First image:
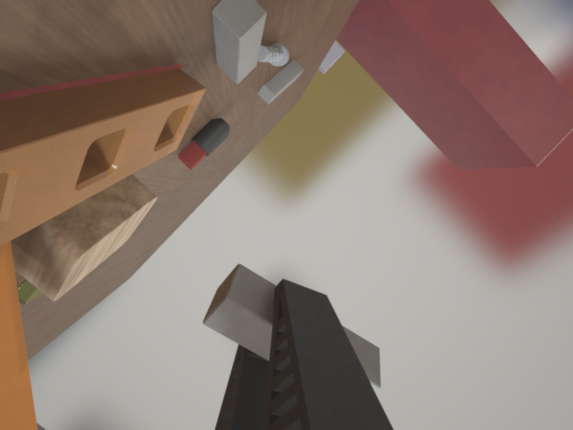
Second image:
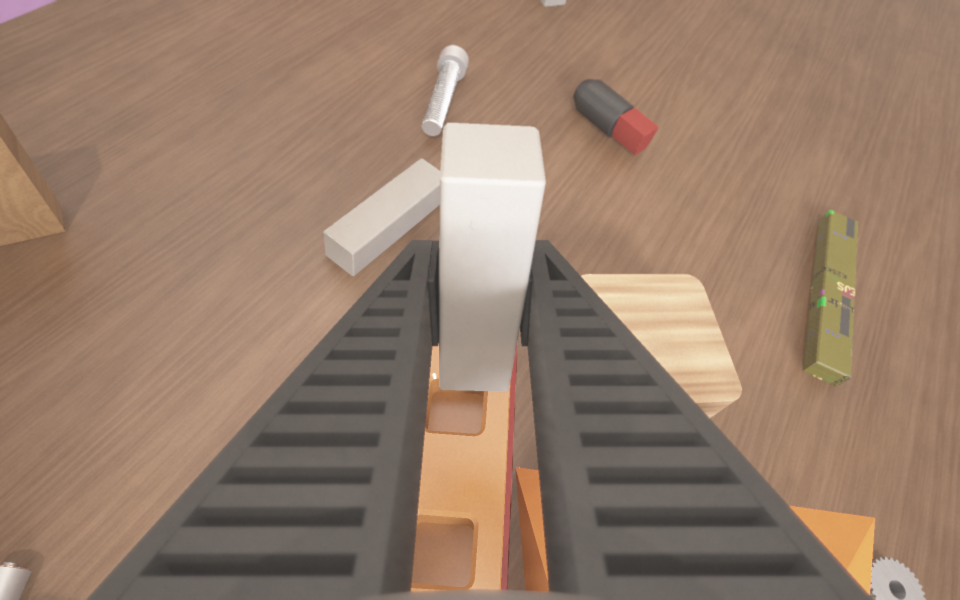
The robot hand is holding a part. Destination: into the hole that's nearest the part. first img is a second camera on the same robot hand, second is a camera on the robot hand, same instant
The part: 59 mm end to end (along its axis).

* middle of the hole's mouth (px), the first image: (104, 158)
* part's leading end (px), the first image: (220, 292)
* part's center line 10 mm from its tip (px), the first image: (246, 307)
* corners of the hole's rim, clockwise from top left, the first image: (92, 143), (130, 128), (114, 170), (76, 189)
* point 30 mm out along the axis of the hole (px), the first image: (179, 210)
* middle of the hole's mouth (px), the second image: (455, 403)
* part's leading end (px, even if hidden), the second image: (474, 362)
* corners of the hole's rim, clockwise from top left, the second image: (430, 376), (484, 380), (480, 432), (423, 428)
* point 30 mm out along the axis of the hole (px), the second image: (452, 363)
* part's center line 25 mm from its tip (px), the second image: (480, 292)
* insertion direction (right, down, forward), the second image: [-0.01, 0.55, 0.84]
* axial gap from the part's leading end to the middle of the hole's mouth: 56.7 mm
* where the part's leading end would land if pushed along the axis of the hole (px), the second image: (474, 442)
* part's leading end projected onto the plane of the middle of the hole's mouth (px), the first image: (70, 188)

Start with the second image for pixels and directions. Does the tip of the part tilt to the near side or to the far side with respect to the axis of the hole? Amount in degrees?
near side, 8°

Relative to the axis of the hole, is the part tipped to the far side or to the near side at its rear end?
far side

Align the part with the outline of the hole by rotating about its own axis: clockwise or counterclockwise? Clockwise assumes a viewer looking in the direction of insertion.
clockwise

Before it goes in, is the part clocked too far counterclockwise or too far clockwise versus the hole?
counterclockwise

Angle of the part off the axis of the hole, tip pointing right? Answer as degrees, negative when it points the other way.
-3

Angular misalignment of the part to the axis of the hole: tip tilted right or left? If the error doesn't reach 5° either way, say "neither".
neither

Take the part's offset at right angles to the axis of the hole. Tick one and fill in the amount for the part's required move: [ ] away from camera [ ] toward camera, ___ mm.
Away from camera, 13.6 mm
